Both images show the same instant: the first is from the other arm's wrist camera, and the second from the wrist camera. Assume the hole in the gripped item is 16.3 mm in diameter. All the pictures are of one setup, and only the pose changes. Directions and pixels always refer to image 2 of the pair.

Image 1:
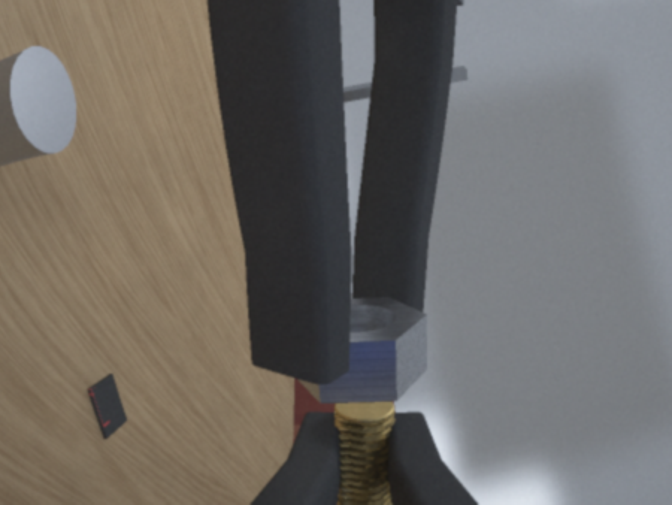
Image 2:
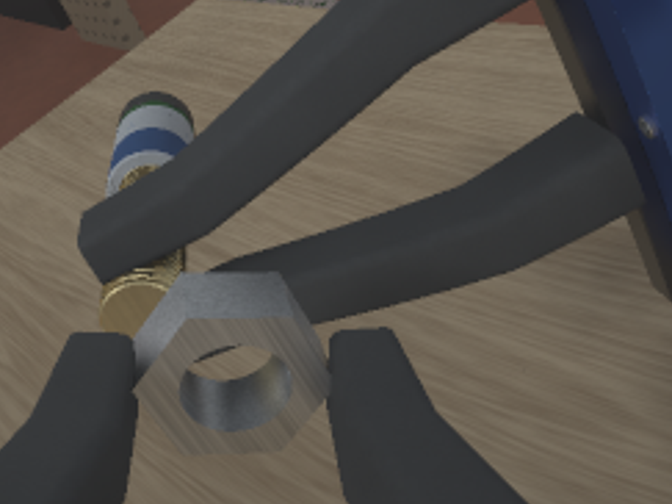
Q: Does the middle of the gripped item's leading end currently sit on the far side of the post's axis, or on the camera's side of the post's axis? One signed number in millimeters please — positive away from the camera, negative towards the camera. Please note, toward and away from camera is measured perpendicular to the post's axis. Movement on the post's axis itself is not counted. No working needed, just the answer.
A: -6.0
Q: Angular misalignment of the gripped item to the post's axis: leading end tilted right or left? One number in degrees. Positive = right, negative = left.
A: -3

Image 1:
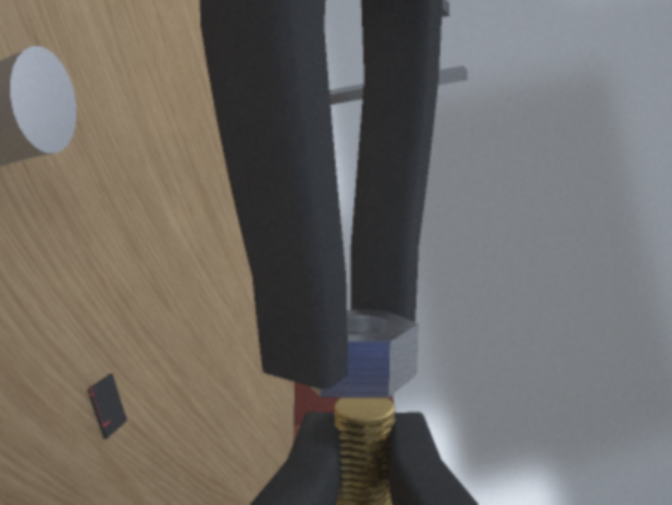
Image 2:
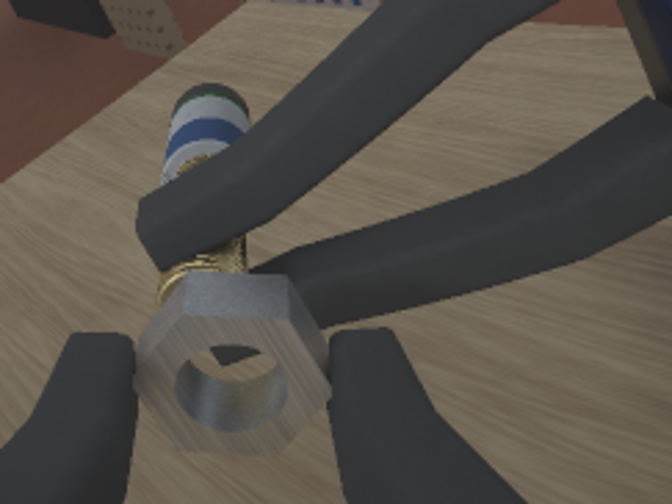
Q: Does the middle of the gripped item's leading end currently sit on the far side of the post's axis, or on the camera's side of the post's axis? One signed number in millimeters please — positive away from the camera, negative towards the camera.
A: -0.3
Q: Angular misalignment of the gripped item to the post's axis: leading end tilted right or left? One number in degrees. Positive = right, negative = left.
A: 2

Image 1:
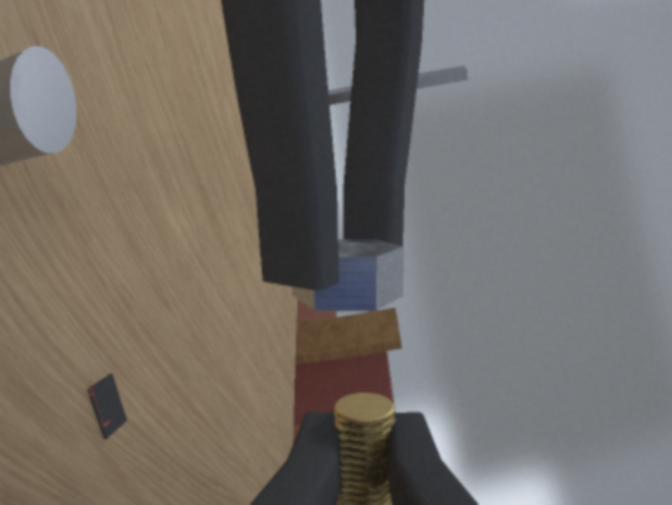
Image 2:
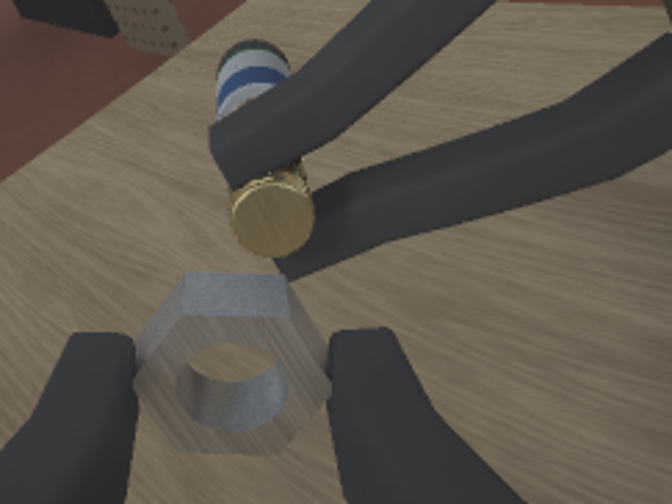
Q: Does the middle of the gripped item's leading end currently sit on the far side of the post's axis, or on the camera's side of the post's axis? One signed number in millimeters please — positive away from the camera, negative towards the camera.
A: 8.6
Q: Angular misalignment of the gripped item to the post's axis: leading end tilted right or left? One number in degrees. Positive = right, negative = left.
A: 0

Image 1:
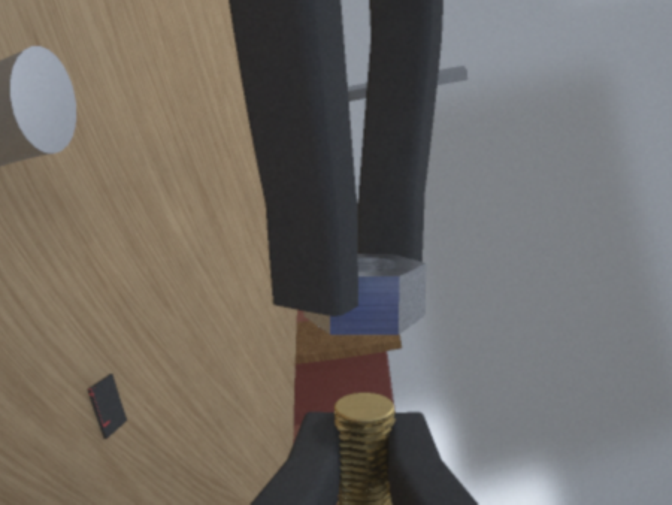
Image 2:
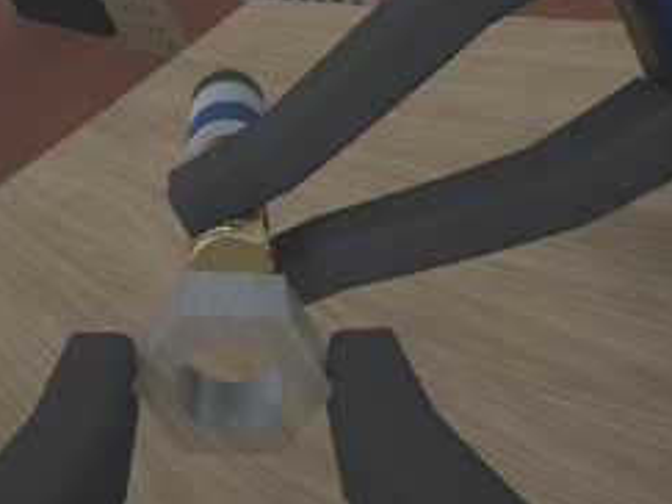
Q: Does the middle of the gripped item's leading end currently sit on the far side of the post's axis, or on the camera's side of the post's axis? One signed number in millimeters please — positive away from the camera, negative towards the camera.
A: 0.0
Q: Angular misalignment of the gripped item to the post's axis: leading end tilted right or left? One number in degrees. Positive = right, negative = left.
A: 0

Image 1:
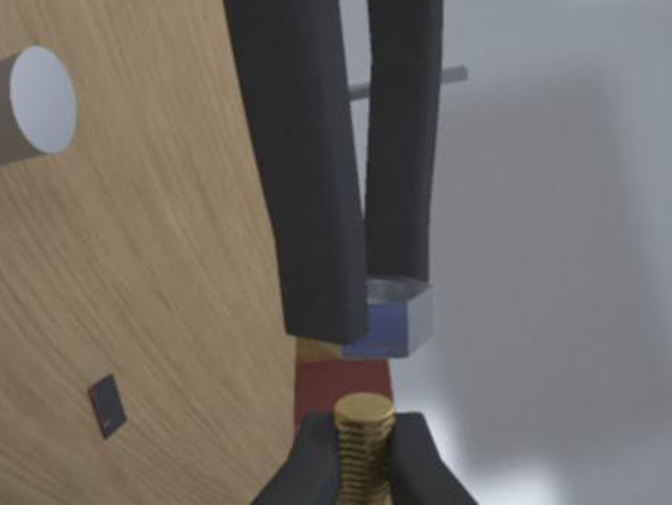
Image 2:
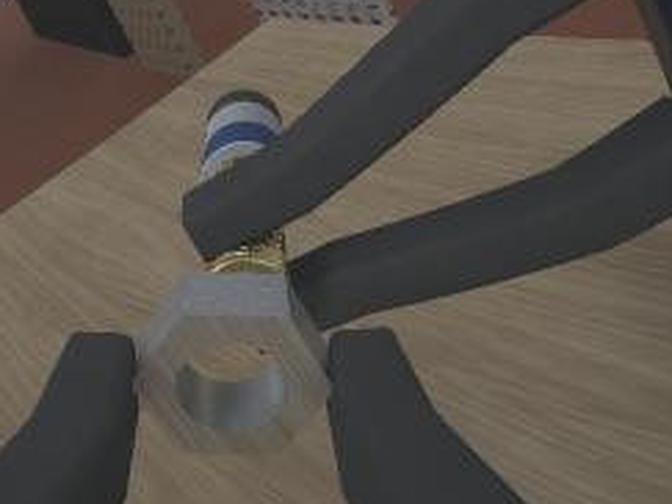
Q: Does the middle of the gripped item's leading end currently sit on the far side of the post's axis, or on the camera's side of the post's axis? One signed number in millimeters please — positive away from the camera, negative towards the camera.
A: -1.5
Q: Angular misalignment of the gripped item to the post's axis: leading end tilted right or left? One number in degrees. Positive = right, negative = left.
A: -1
